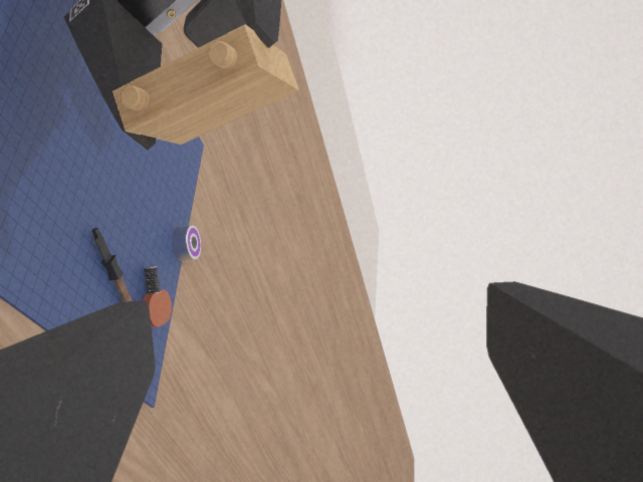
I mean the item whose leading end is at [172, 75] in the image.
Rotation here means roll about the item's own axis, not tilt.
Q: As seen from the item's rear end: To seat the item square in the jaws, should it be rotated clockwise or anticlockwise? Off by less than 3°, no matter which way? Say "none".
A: clockwise
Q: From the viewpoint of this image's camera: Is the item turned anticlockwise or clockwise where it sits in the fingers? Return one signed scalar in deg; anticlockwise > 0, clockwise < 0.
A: -15
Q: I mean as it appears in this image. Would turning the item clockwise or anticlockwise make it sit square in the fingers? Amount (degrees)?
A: anticlockwise, 15°
